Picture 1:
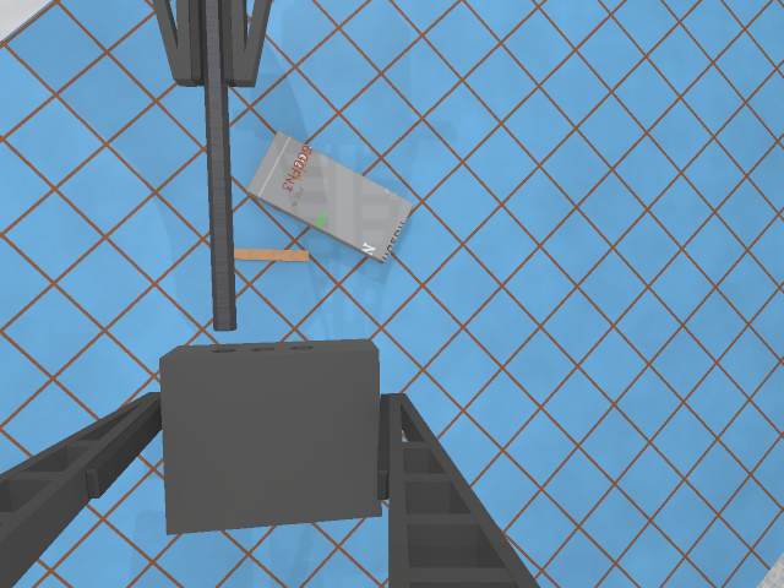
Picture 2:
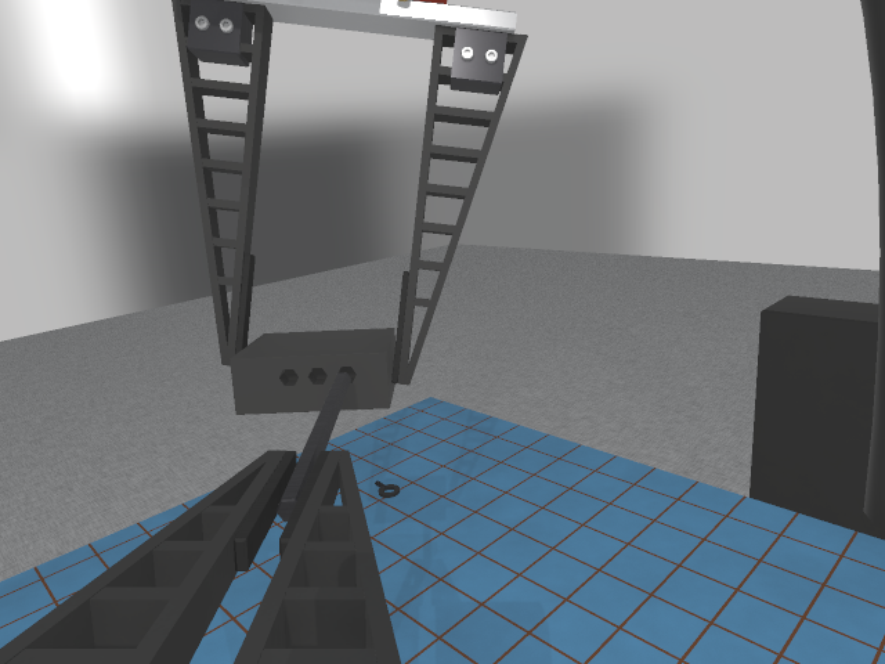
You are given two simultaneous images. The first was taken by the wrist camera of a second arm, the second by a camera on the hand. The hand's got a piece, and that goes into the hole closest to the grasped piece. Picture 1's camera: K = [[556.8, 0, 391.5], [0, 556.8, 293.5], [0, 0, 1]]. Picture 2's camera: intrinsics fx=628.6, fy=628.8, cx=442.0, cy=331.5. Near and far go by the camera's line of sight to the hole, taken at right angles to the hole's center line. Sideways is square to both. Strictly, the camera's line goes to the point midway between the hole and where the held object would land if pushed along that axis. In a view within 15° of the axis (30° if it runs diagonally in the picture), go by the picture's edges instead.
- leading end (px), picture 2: (343, 379)
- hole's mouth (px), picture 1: (223, 350)
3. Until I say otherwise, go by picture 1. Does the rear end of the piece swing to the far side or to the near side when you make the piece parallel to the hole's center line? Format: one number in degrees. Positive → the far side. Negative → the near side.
-2.8
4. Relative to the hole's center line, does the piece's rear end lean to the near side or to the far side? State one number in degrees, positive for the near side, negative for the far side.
-2.8
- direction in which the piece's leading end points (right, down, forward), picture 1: [0.03, 1.00, 0.02]
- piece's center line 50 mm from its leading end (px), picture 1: (217, 124)
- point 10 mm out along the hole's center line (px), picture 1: (222, 310)
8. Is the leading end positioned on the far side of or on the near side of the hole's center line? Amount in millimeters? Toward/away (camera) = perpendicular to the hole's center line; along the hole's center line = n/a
0.0 mm
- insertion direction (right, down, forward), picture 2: [-0.01, -0.20, 0.98]
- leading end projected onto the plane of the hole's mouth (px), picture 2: (345, 375)
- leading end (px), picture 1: (225, 330)
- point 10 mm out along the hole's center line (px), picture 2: (342, 383)
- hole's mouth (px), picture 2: (346, 375)
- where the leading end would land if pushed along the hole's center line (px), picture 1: (225, 350)
